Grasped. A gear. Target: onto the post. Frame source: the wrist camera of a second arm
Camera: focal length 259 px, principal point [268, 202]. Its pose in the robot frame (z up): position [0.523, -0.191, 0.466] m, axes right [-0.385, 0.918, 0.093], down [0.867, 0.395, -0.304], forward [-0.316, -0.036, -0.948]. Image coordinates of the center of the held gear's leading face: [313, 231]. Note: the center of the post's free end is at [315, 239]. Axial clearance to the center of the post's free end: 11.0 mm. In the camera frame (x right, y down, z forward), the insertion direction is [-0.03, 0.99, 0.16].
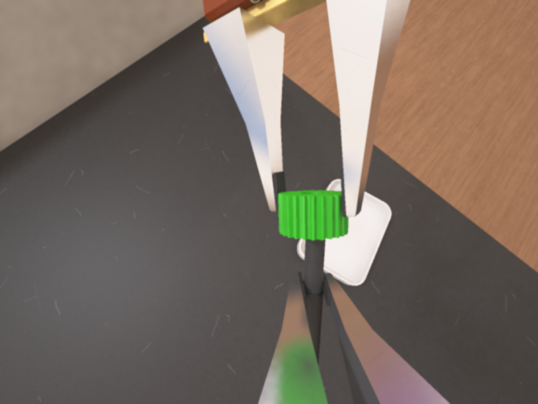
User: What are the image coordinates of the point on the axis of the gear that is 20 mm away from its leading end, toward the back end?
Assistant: [312, 195]
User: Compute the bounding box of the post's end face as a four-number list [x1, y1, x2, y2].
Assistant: [305, 236, 325, 242]
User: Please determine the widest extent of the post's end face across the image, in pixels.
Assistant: 20 px
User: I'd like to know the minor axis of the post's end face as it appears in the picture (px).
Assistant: 6 px
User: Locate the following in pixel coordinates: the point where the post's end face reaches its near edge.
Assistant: [315, 242]
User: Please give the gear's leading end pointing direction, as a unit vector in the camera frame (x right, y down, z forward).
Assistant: [0.03, 0.99, 0.12]
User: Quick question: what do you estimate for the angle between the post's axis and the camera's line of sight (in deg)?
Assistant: 73°
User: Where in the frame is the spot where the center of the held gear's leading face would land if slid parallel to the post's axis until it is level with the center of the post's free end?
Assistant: [312, 250]
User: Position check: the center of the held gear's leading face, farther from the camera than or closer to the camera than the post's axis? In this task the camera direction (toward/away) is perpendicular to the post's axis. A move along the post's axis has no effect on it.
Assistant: Closer
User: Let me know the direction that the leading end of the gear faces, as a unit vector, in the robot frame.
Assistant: [0.81, 0.42, -0.41]
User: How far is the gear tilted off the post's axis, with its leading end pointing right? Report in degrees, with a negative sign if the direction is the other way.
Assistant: 4
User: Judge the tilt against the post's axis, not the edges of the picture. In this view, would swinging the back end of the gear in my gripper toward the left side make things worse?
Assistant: Yes
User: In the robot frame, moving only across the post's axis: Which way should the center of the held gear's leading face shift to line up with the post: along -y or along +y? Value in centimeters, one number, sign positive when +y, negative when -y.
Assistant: 0.32
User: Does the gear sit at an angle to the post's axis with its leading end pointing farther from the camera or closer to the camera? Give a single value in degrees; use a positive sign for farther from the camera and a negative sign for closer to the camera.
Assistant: -2
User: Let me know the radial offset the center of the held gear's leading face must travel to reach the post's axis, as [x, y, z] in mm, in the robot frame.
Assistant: [-11.6, 3.2, -18.2]
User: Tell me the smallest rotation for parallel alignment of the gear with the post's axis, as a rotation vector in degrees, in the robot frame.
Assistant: [-2, 2, -3]
